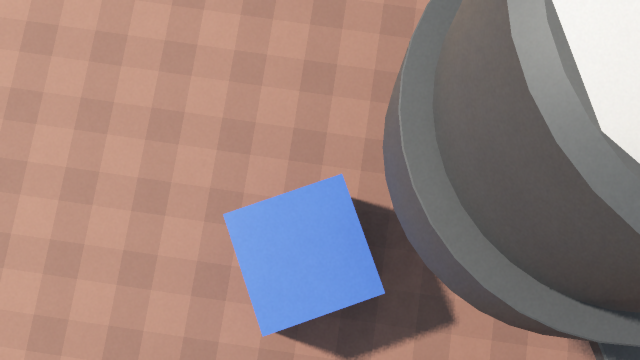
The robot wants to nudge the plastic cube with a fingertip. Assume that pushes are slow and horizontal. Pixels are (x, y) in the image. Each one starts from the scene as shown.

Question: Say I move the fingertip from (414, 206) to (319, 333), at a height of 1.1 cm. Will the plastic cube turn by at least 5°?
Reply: Yes.

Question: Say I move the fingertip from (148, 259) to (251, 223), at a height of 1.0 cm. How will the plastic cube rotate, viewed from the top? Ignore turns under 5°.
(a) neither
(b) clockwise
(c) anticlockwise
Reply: b

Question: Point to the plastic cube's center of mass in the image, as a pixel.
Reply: (304, 257)

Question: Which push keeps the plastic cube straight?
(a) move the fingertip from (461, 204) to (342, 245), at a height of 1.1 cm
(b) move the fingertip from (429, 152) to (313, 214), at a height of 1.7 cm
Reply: (a)
